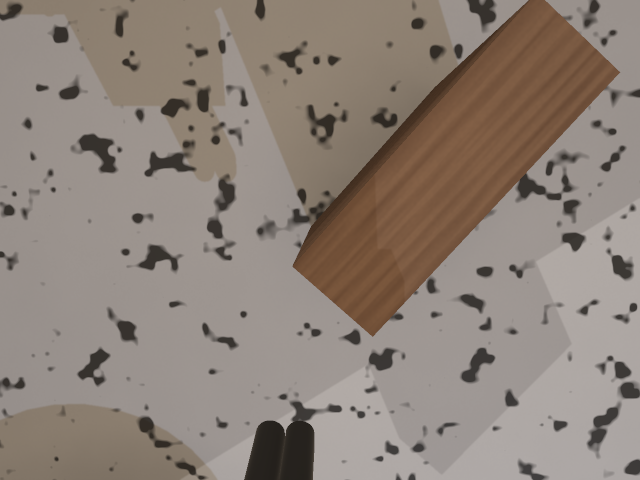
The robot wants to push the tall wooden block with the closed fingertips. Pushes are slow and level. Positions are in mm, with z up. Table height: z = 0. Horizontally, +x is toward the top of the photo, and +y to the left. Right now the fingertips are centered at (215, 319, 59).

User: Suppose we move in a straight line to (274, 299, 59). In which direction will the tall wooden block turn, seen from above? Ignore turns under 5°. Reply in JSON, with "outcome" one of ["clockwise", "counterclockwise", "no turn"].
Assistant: {"outcome": "clockwise"}

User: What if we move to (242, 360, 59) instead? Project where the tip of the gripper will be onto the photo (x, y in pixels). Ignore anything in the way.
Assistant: (120, 331)

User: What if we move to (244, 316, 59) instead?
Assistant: (295, 326)

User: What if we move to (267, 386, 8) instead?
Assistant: (108, 216)

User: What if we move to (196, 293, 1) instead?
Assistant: (369, 403)
